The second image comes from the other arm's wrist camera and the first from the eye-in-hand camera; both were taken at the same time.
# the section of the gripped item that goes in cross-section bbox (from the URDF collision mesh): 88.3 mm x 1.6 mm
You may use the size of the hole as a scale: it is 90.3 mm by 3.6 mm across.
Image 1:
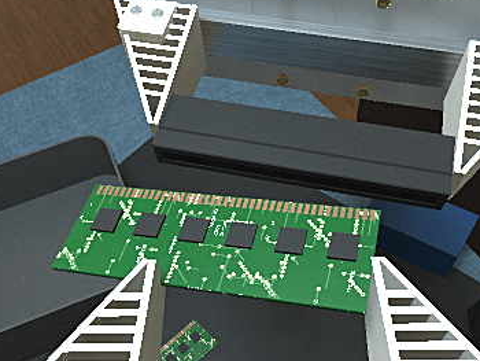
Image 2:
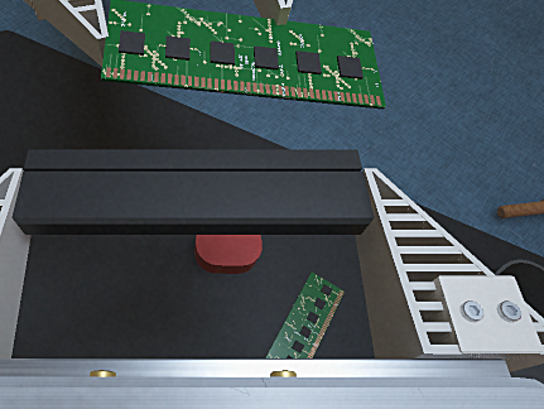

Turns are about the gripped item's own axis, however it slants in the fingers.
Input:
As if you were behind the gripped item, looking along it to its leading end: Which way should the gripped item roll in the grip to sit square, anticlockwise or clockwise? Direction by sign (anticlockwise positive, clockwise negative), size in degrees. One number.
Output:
-7.3

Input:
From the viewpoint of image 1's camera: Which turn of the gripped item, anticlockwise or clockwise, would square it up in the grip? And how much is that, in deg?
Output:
clockwise, 7.3 deg
